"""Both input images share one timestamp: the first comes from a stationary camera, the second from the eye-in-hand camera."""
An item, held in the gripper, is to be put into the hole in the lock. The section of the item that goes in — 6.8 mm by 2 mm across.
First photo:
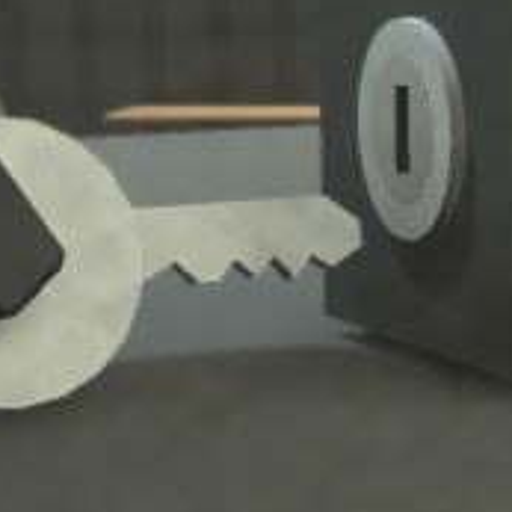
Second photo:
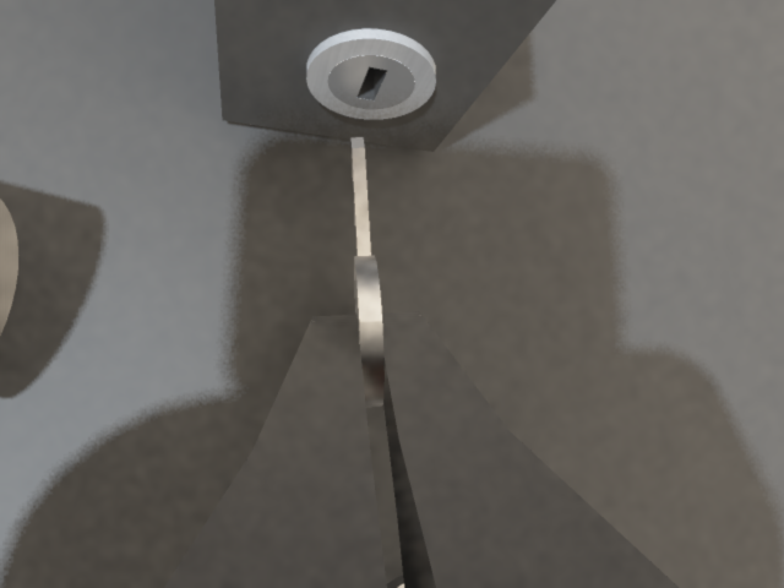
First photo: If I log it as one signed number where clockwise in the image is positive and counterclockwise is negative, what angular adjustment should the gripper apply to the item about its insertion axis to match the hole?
12°
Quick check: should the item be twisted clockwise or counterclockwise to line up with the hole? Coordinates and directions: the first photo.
clockwise
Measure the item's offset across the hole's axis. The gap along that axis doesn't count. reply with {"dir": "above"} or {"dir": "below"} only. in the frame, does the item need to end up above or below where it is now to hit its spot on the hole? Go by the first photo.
{"dir": "above"}
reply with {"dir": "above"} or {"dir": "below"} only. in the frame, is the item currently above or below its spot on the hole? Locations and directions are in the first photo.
{"dir": "below"}
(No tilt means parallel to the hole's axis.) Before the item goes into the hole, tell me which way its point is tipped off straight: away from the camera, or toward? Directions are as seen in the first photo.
Away
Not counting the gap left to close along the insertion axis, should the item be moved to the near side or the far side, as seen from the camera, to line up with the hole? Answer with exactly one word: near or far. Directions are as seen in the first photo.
near
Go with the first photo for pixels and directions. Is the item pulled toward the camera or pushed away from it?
pushed
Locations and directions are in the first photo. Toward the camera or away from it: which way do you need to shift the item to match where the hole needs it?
Toward
